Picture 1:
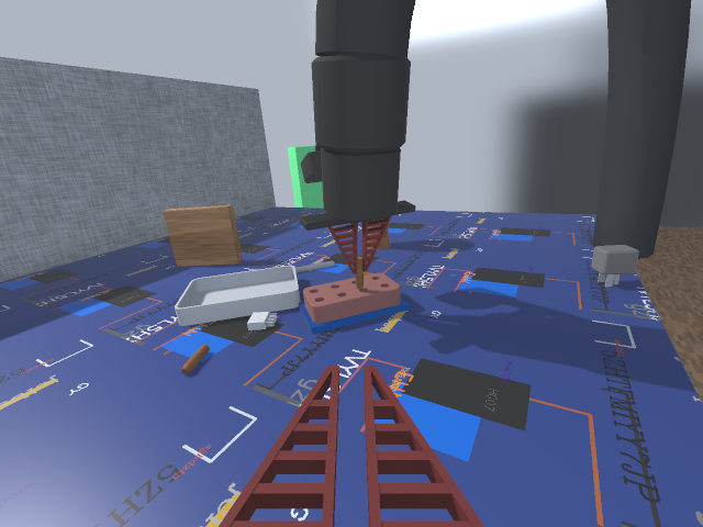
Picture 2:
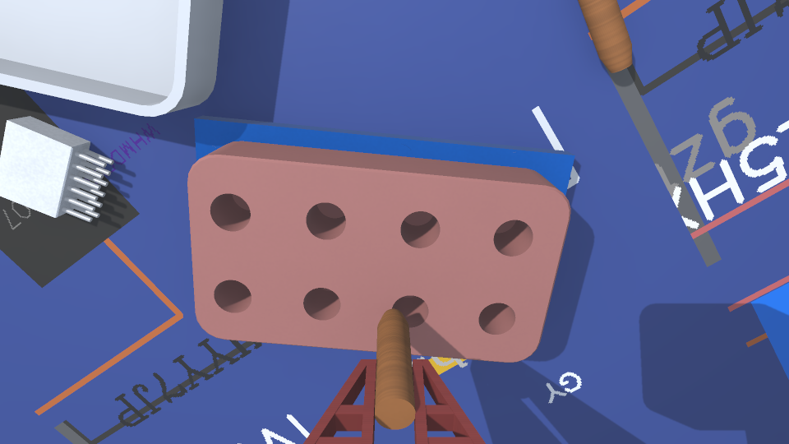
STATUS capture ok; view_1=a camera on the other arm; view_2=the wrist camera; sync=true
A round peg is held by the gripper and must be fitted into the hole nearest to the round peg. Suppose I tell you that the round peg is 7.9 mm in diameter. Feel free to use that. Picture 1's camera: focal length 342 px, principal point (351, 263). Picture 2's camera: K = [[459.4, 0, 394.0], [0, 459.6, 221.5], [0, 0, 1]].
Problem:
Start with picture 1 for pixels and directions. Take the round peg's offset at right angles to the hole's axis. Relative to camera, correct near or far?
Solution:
Far
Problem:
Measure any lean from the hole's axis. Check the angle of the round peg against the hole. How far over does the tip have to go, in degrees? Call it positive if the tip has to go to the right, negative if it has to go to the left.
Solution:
+2°
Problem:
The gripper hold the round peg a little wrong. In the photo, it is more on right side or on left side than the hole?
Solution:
Left side
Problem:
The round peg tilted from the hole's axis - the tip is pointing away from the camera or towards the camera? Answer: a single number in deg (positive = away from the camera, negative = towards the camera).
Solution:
2
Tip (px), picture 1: (359, 288)
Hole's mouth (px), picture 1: (364, 289)
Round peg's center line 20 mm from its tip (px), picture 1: (359, 269)
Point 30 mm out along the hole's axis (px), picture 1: (362, 261)
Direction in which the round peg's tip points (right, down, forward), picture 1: [0.05, 0.93, 0.35]
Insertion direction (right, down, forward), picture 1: [0.08, 0.94, 0.33]
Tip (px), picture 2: (393, 317)
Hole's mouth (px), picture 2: (410, 311)
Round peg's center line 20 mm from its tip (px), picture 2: (394, 370)
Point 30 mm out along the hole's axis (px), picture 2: (414, 390)
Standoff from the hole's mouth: 2.8 mm
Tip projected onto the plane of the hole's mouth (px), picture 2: (393, 311)
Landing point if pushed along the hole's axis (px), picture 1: (360, 290)
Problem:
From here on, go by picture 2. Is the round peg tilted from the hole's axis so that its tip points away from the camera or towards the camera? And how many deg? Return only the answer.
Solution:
2° towards
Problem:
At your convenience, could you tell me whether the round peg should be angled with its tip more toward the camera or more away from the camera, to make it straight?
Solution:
Away
